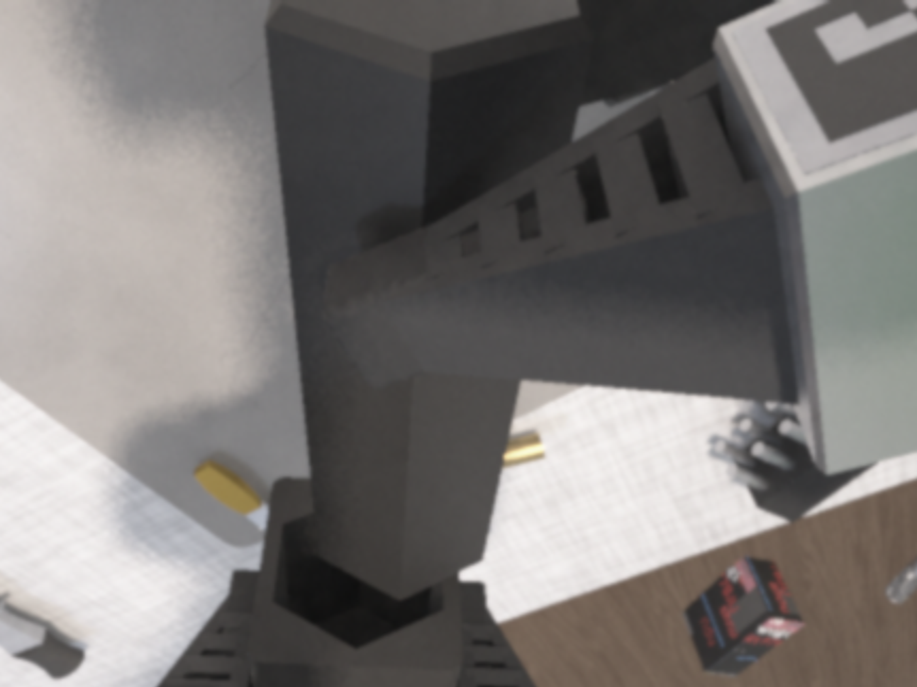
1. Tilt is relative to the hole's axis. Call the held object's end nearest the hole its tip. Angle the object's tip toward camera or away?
toward
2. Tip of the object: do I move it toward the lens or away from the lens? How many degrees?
Toward the lens, 4°
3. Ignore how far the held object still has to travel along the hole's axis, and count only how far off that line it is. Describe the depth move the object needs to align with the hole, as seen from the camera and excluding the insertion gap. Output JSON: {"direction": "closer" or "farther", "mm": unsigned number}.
{"direction": "closer", "mm": 3}
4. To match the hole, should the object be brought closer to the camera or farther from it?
Closer
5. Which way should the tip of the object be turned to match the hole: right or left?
Left
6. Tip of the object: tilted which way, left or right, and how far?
2° to the right
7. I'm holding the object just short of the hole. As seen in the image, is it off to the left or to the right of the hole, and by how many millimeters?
To the right, 6 mm
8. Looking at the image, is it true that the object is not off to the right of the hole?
No
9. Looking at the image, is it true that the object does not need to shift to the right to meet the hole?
Yes
